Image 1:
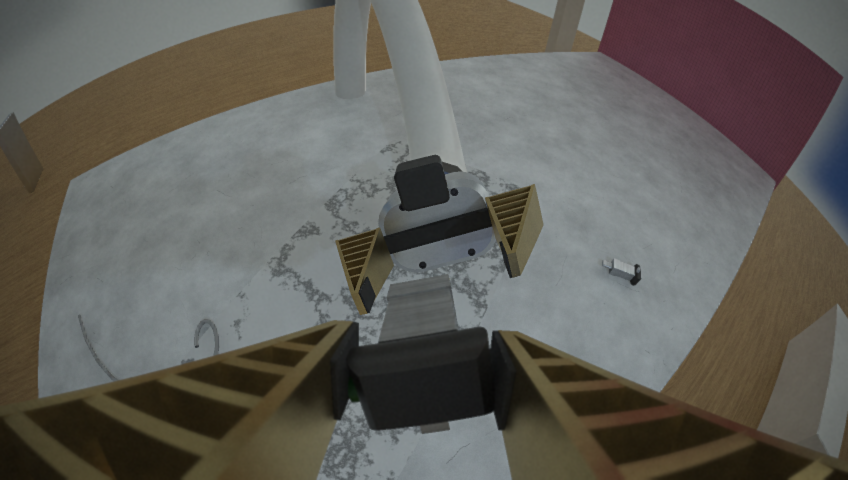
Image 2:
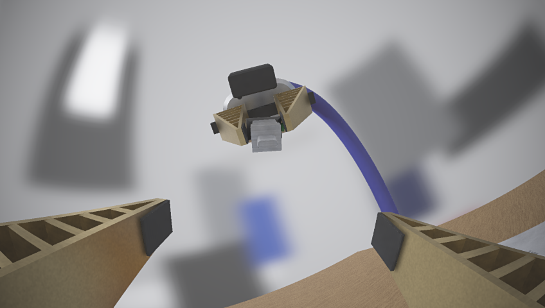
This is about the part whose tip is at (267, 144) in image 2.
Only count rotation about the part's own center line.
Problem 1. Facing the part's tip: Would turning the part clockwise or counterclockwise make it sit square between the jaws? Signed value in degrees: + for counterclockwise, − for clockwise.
13.8
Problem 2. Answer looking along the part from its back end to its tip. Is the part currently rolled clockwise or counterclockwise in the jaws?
Counterclockwise
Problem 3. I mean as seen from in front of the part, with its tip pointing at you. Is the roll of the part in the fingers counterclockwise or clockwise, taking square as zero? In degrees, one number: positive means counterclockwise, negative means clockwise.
-13.8
